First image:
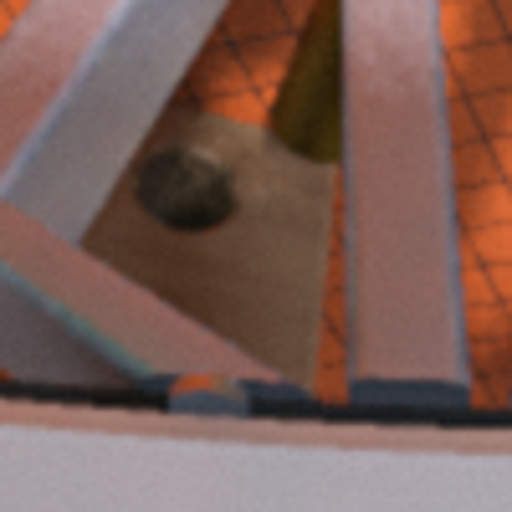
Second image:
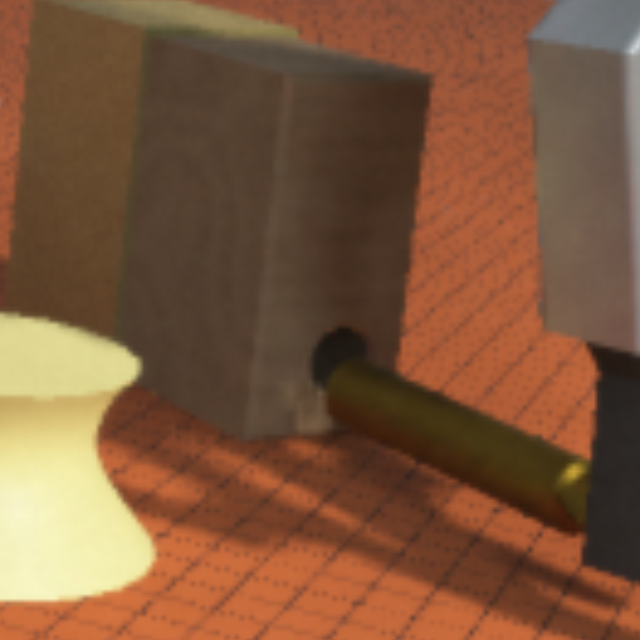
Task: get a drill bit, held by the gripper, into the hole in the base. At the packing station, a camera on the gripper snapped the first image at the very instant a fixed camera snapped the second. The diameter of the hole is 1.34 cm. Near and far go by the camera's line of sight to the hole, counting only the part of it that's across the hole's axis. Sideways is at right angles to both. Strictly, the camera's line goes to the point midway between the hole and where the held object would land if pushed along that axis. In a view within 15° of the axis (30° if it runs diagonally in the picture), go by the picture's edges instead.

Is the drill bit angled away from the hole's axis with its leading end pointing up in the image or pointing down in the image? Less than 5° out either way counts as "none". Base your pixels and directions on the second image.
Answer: none

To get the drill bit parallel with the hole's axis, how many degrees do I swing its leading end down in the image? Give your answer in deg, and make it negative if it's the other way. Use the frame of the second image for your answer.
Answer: 0

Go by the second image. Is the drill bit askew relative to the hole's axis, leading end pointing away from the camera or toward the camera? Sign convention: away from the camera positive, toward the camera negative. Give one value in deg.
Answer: 0

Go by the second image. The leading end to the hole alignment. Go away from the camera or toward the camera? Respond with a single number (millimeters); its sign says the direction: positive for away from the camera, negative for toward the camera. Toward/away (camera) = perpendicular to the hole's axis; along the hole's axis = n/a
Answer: 12

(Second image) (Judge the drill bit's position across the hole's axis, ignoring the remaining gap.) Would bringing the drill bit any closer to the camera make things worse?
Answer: Yes
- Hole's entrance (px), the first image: [185, 186]
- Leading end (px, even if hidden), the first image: [314, 131]
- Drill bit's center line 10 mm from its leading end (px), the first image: [337, 79]
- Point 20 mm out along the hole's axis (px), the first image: [222, 88]
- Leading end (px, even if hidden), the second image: [348, 389]
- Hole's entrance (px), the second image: [342, 362]
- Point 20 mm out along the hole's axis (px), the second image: [410, 393]
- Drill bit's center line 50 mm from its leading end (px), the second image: [541, 480]
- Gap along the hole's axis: 18 mm
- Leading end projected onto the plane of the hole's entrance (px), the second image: [289, 361]
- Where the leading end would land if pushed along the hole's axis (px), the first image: [278, 215]
